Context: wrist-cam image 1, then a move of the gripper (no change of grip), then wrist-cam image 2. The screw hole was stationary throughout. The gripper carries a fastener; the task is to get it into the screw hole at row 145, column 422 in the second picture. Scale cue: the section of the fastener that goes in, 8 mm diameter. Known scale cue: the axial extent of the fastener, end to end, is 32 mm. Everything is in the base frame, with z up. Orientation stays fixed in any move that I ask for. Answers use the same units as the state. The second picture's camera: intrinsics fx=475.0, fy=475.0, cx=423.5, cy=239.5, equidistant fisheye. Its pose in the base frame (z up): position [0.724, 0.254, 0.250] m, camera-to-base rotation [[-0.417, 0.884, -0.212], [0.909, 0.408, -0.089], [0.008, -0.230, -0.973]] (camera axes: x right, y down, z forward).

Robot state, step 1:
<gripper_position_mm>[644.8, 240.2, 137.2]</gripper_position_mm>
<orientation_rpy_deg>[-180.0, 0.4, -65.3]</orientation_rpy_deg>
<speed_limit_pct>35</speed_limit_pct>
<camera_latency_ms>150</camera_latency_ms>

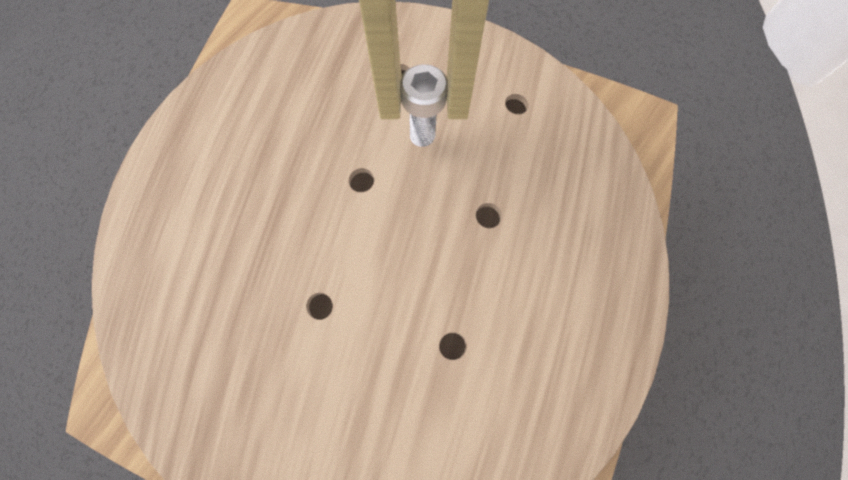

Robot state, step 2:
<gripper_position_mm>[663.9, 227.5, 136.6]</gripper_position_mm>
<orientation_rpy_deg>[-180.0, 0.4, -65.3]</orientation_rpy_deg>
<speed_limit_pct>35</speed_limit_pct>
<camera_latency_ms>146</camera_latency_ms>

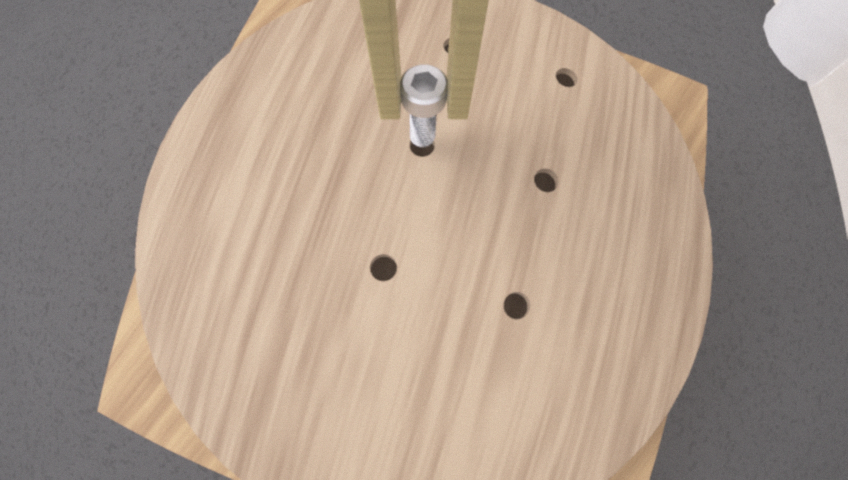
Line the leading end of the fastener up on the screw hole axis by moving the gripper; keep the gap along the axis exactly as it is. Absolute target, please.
[664.0, 227.4, 136.6]
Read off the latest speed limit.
35%
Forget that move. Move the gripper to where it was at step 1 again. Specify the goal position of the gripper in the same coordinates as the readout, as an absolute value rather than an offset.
[644.8, 240.2, 137.2]
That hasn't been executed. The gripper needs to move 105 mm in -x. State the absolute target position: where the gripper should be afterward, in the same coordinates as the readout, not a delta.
[558.9, 227.5, 136.6]
